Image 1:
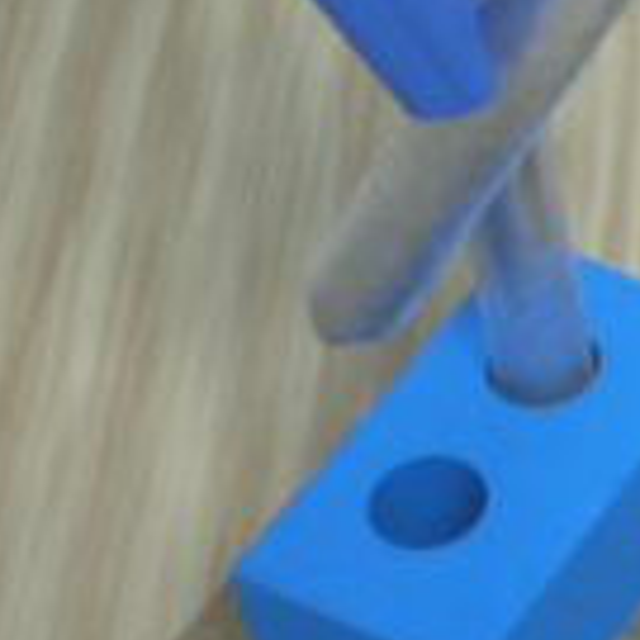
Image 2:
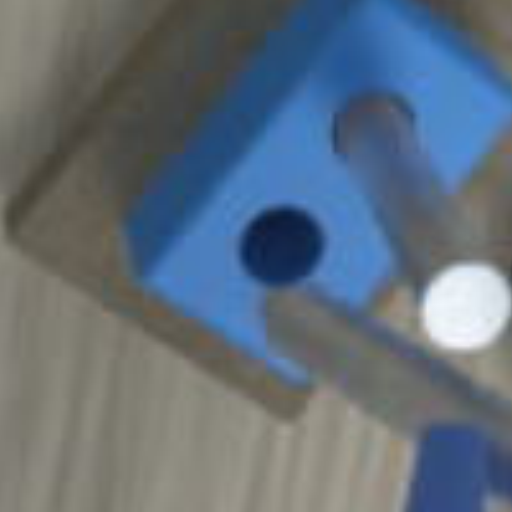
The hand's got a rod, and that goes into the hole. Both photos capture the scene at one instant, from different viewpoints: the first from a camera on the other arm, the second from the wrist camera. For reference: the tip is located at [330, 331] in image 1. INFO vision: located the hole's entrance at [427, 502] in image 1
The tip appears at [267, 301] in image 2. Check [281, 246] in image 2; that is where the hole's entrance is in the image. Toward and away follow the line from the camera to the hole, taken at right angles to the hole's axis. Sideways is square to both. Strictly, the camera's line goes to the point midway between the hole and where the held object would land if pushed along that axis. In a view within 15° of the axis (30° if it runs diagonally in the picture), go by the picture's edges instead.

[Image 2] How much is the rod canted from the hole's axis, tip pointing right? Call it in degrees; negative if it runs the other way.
-27
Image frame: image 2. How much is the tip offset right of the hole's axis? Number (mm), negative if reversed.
-2.9
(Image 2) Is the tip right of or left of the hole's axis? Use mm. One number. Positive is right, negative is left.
-2.9
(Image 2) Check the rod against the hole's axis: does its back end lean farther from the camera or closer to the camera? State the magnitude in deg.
16° farther
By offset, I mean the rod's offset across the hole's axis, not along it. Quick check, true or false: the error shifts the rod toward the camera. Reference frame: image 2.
True
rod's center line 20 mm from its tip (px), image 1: [452, 154]
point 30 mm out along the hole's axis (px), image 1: [359, 217]
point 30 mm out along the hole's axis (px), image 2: [333, 383]
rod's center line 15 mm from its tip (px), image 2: [377, 370]
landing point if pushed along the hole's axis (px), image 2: [242, 228]
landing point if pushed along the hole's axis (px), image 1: [371, 486]
